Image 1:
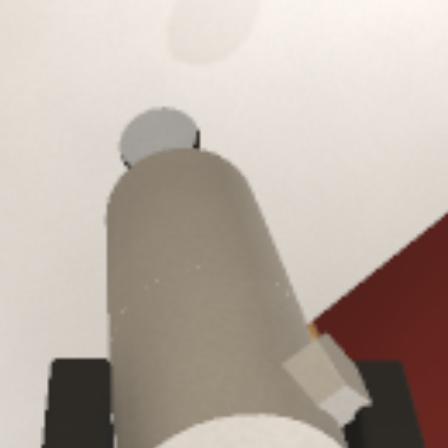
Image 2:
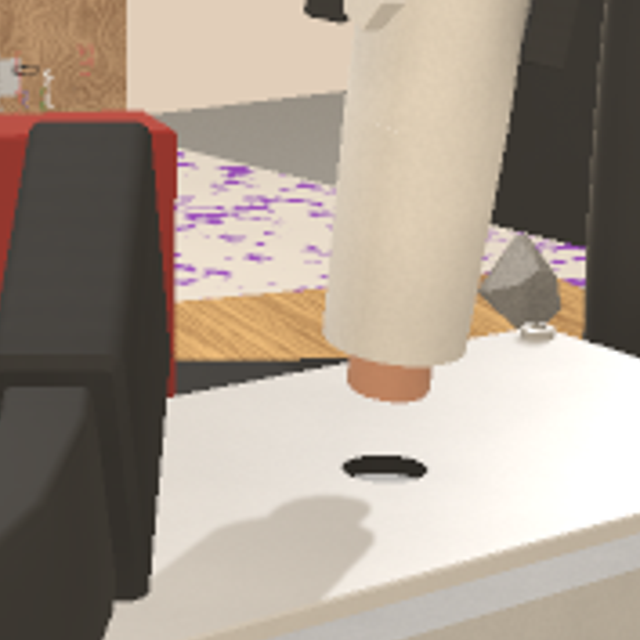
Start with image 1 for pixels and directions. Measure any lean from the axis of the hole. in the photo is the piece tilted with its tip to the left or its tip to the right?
right

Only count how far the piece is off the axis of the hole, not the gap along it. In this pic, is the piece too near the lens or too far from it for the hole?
Too far

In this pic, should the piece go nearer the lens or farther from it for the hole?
Nearer

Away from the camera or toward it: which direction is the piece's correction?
Toward the camera.

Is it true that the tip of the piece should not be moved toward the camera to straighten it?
No

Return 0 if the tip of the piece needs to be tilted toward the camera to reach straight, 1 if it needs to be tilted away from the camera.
0

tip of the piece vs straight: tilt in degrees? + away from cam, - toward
+5°
